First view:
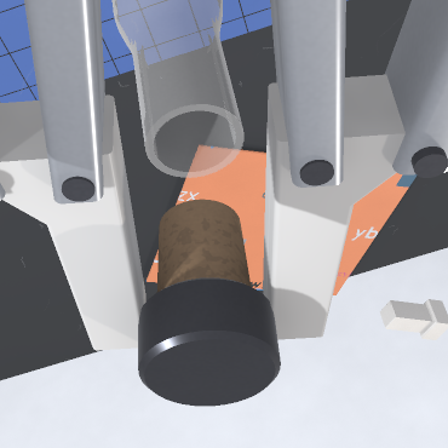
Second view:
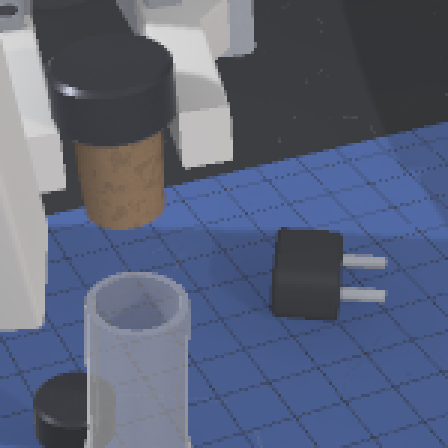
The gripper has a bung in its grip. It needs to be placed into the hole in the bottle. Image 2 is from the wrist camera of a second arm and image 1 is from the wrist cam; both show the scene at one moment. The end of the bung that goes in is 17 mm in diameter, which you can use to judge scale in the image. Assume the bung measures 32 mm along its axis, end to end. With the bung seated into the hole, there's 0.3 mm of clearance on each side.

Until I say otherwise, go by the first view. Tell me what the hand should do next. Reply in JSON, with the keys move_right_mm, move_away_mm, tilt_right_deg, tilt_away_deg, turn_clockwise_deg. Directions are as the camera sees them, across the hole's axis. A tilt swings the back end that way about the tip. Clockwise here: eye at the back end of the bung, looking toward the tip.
{"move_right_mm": 2.2, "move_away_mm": 0.2, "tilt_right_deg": 5, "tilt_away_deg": 0, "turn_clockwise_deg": 0}
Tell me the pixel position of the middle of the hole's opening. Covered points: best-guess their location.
x=194, y=142
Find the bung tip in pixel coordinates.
x=199, y=226
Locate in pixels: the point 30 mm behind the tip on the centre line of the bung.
x=208, y=362
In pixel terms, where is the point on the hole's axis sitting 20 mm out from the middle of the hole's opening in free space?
x=208, y=212
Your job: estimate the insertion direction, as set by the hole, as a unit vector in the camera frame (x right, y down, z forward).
[-0.10, -0.74, 0.67]
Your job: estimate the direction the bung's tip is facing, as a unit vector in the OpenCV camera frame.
[-0.02, -0.75, 0.66]
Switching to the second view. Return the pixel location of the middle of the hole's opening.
x=136, y=302
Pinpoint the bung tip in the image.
x=125, y=206
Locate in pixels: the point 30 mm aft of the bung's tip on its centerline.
x=110, y=72
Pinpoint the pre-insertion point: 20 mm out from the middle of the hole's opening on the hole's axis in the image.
x=136, y=219
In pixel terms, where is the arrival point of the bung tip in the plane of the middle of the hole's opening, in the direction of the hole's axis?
x=126, y=303
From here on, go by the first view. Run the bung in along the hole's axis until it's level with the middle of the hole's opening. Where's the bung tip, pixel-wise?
x=184, y=143
